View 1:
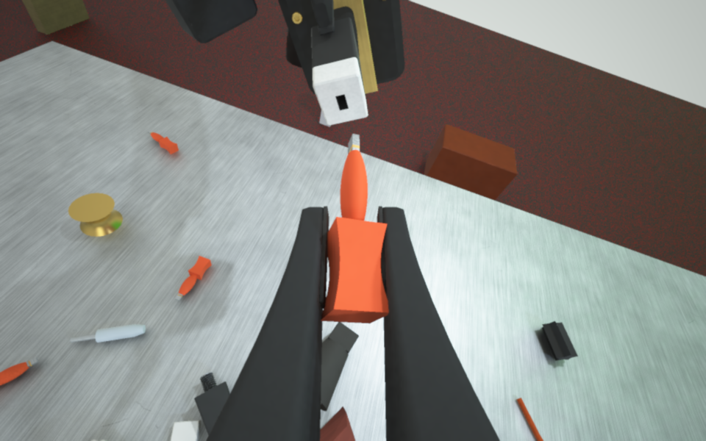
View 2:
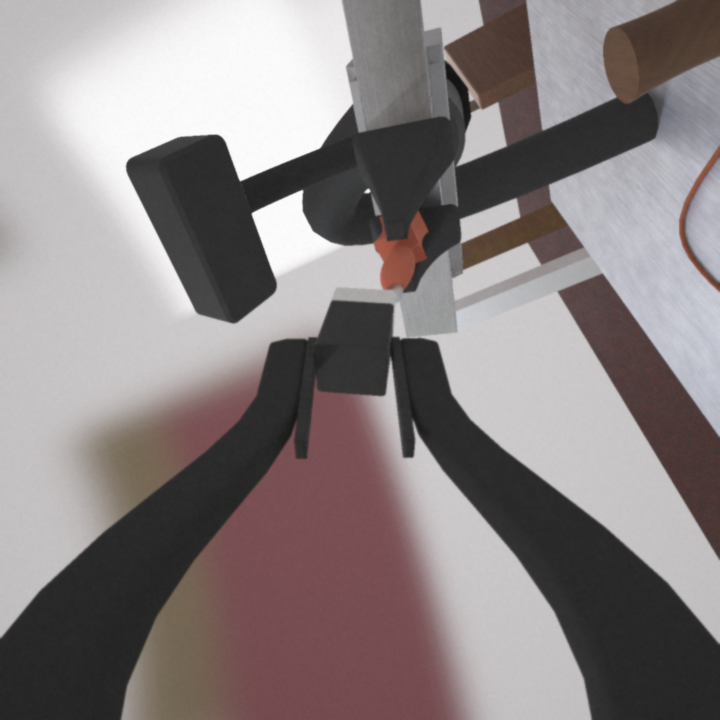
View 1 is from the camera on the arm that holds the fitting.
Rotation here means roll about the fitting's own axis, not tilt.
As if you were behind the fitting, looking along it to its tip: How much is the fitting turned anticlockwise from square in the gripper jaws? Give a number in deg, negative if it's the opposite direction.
-17
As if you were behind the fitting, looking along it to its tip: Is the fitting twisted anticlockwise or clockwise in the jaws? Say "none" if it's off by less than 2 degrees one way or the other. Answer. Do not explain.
Clockwise
